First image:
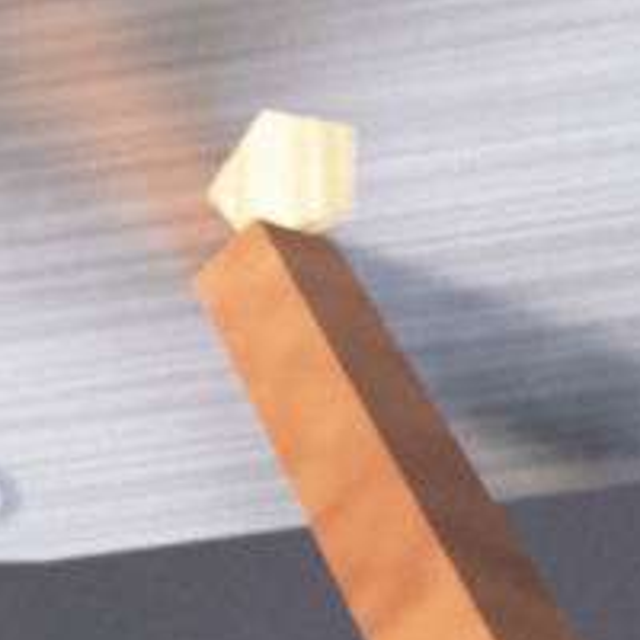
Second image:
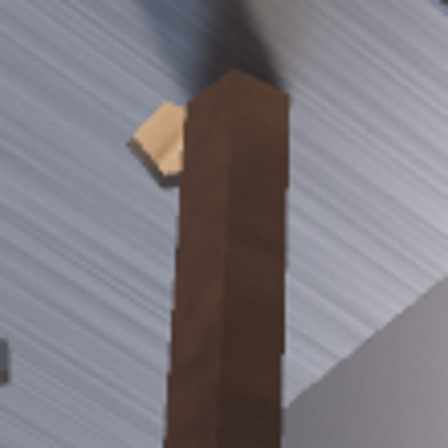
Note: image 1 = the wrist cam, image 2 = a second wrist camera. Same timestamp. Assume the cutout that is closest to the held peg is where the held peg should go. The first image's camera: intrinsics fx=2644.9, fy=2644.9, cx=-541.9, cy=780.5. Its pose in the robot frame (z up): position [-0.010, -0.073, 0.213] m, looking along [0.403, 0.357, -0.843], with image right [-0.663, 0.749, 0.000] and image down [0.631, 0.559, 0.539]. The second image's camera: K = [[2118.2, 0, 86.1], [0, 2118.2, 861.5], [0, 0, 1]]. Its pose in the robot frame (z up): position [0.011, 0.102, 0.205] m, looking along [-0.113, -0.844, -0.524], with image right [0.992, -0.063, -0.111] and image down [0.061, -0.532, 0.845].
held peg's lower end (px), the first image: [267, 281]
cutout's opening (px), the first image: [287, 181]
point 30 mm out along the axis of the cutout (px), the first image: [464, 414]
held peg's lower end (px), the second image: [239, 113]
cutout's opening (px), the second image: [181, 148]
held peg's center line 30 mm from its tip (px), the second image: [226, 410]
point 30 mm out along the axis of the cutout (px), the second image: [143, 439]
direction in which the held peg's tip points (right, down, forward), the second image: [0.07, -0.85, 0.53]
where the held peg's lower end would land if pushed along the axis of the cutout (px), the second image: [239, 111]
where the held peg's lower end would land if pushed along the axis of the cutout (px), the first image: [265, 279]
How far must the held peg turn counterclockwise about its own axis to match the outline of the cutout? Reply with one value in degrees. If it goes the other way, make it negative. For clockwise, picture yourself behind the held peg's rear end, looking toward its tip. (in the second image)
8.6
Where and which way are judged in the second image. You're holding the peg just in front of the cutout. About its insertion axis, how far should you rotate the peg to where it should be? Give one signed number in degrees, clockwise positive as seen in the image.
-8.6°
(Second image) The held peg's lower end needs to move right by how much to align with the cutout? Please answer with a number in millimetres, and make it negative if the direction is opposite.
-4.0
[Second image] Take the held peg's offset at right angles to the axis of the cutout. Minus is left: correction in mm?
-4.0 mm
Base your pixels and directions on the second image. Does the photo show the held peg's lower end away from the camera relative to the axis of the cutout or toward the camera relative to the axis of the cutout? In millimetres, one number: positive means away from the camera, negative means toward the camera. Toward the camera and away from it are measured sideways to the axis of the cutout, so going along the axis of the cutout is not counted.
-4.0
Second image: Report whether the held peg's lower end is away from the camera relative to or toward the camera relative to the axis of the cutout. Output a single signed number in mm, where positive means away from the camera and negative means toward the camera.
-4.0
